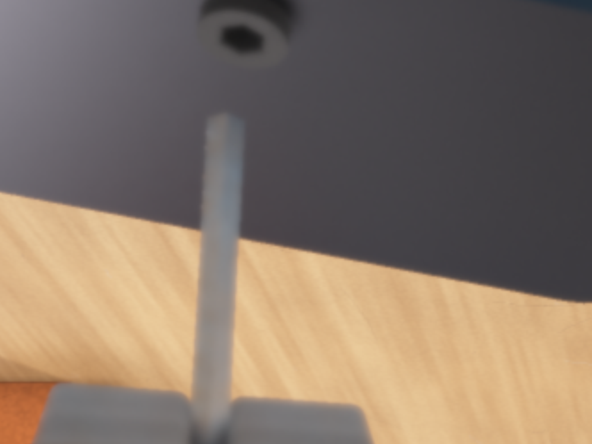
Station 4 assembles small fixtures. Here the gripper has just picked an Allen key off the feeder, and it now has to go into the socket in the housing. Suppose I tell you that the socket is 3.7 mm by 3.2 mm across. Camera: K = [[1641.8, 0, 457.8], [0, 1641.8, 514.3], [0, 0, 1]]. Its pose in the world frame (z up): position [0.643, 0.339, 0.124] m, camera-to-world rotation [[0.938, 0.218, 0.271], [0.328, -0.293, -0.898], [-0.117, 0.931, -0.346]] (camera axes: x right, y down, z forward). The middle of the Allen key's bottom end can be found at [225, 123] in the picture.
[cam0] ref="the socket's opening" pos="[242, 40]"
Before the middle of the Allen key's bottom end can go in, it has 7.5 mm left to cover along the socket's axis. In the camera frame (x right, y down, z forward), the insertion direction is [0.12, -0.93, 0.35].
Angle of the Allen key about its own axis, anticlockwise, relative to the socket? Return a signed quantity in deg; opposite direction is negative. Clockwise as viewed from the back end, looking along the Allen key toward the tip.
0

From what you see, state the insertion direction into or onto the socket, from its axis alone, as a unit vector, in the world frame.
[0.00, 0.00, -1.00]

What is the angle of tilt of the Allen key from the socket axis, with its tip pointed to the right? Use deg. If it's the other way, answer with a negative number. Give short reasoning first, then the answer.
Tip at [225, 123]
20 mm back along its center line: [213, 356]
If it were straight, that would be at [179, 360]
The difference has a component of 31.9 px to the right
At about 14.23 px/mm, that's 31.9 / 14.23 = 2.2 mm
Its back end leans asin(2.2 / 20) = 6° that way, so its tip points to the left
Answer: -6

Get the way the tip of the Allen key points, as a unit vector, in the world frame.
[-0.10, -0.08, -0.99]

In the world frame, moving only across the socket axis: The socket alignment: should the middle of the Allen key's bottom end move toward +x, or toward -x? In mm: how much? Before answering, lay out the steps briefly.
Move to the right ≈ 0.0 mm, along [1.00, 0.10, 0.00]
Move further from the camera ≈ -0.1 mm, along [0.10, -1.00, 0.00]
x: 0.0 × 1.0 + -0.1 × 0.1 = 0.0 mm
Answer: 0.0 mm

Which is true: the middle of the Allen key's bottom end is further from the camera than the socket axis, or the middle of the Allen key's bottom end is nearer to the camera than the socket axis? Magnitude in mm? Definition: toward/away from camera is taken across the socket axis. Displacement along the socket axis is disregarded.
0.1 mm further

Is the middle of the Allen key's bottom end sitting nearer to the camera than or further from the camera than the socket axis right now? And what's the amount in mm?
0.1 mm further

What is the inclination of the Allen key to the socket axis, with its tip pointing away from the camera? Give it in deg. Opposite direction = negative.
4

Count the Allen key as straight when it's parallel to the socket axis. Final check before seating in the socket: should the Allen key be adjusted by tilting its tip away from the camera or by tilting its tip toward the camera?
It should be adjusted by tilting its tip 4° toward the camera.
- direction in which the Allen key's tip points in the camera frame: [-0.01, -0.92, 0.39]
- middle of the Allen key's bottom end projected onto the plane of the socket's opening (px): [241, 41]
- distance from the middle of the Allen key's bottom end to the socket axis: 0.1 mm
